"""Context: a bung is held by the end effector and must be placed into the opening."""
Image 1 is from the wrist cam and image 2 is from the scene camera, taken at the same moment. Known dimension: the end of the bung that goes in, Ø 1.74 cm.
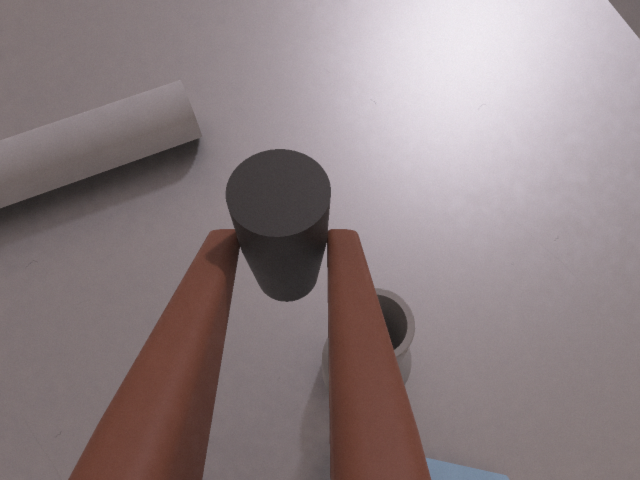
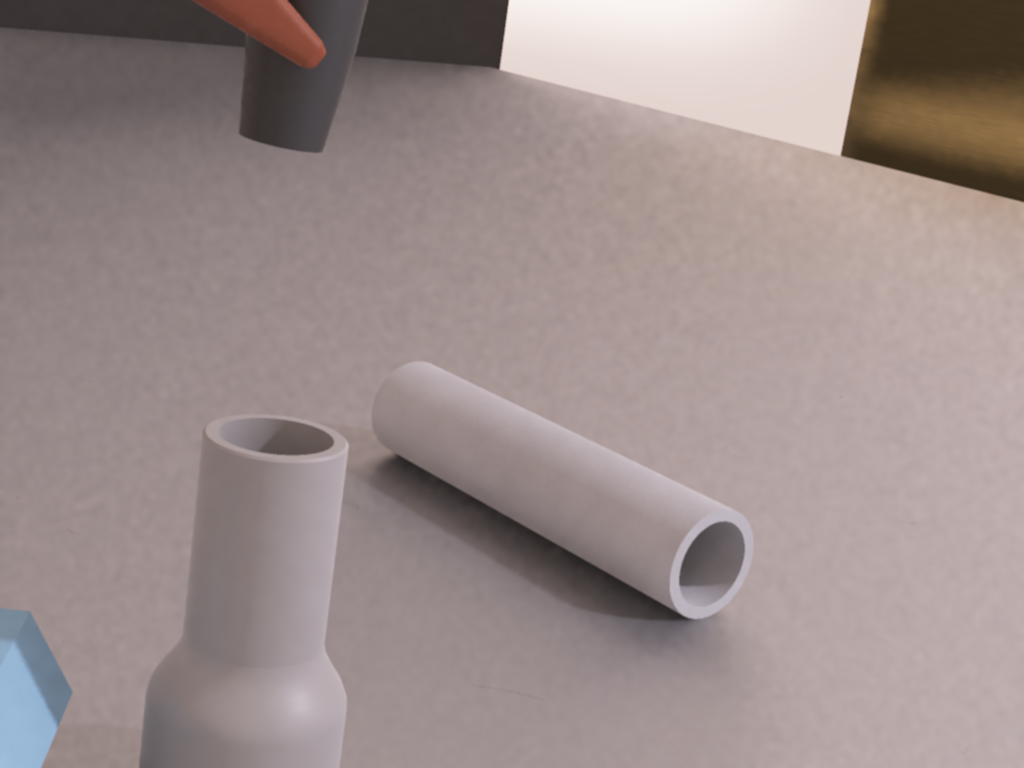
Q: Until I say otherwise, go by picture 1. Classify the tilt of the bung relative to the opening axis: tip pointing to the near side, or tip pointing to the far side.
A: near side
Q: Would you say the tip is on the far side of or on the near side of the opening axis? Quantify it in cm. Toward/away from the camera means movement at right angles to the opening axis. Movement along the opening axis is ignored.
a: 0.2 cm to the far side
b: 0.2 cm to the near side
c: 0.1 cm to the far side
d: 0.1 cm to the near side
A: b
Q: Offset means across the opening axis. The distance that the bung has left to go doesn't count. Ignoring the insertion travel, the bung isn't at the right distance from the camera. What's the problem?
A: It's too close to the camera.
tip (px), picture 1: (287, 273)
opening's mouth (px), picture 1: (376, 324)
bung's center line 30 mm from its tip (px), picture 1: (279, 199)
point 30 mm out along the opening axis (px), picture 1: (386, 289)
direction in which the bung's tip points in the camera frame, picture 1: [0.00, 0.49, 0.87]
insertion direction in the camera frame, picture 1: [0.01, 0.41, 0.91]
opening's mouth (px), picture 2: (276, 436)
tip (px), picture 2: (281, 142)
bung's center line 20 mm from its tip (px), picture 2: (305, 17)
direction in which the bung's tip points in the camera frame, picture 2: [-0.23, 0.94, 0.24]
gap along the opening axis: 4.2 cm
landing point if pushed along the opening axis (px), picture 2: (254, 391)
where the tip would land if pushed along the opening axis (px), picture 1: (296, 325)
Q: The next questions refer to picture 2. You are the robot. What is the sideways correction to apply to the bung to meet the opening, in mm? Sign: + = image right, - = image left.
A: +4 mm
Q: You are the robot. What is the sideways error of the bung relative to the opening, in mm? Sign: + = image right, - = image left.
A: -4 mm
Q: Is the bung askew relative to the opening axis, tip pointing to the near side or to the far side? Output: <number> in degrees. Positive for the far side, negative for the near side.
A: 0
